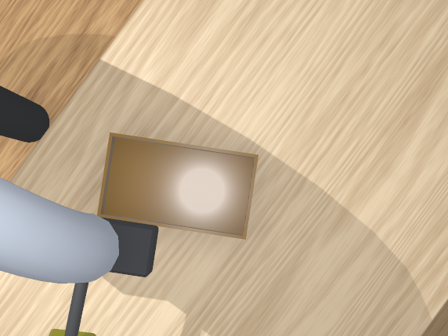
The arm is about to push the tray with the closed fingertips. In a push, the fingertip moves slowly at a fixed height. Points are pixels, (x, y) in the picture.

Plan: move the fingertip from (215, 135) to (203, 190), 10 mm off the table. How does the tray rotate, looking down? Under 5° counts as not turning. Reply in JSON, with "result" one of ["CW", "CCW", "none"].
{"result": "CW"}
